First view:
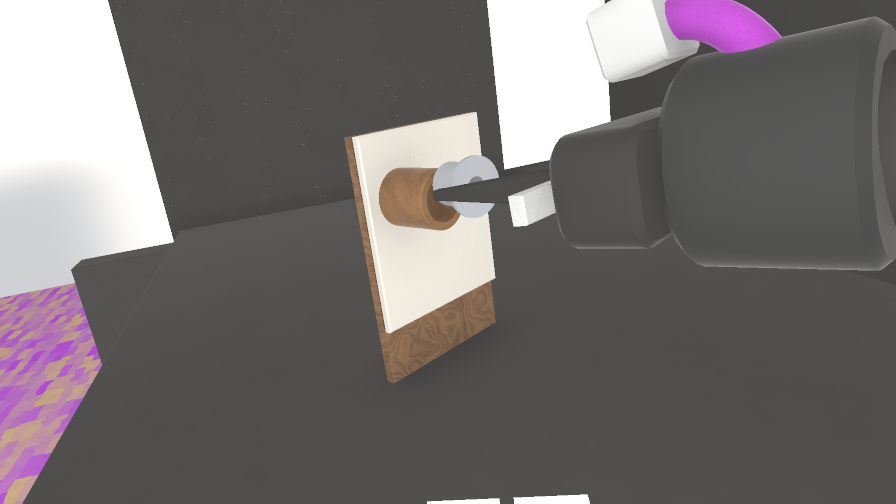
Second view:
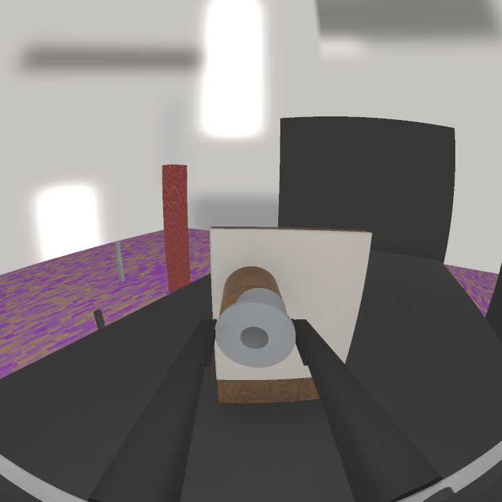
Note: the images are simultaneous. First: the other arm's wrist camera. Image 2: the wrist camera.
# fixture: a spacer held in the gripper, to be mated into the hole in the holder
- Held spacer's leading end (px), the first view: [450, 183]
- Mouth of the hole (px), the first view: [443, 199]
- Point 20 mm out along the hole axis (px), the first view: [473, 201]
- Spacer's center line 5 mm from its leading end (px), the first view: [456, 184]
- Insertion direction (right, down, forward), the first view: [-0.73, -0.10, 0.68]
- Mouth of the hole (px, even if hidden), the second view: [253, 321]
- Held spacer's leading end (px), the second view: [260, 310]
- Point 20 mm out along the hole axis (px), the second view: [255, 348]
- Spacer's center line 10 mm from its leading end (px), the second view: [257, 323]
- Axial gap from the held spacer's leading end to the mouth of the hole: 3.7 mm
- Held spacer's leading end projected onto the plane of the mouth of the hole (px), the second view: [259, 306]
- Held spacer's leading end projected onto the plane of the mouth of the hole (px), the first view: [445, 183]
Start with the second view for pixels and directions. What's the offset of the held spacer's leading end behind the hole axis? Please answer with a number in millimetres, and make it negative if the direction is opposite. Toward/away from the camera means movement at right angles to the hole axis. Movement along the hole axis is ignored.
-7.2
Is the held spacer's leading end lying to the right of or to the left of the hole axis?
Right
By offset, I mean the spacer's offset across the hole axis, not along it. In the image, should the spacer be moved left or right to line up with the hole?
Left
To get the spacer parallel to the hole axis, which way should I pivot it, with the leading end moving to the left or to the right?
Left
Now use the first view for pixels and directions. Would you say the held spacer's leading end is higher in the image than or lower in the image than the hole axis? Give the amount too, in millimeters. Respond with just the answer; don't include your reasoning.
8.0 mm higher
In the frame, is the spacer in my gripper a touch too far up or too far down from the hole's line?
up
